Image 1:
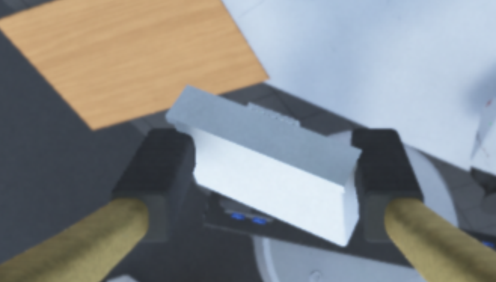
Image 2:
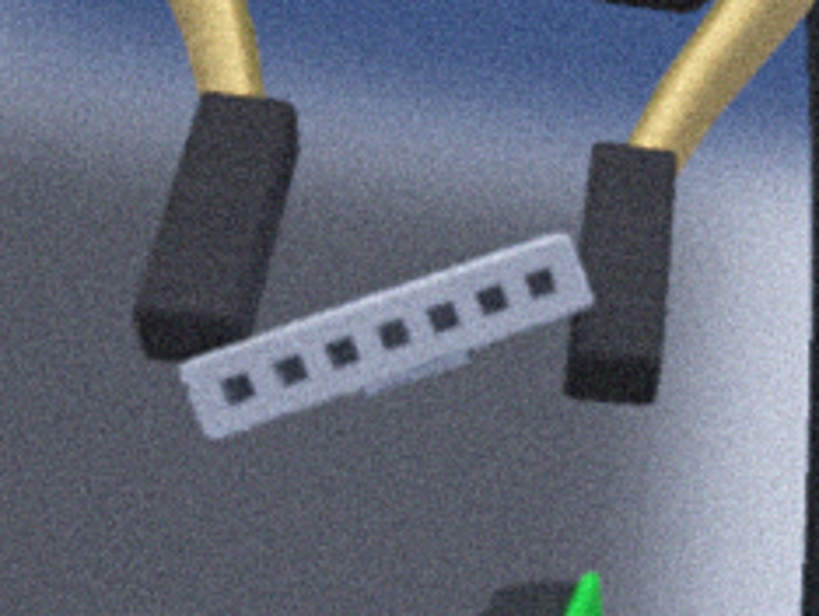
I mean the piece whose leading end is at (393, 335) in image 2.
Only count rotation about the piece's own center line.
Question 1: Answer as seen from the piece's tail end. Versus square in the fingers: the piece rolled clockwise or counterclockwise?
Clockwise
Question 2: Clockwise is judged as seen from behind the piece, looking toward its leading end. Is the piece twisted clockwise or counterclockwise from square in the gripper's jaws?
Clockwise
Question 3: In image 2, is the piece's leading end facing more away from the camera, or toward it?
Toward
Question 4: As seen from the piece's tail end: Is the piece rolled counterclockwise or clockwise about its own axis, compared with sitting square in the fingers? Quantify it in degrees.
26 deg clockwise
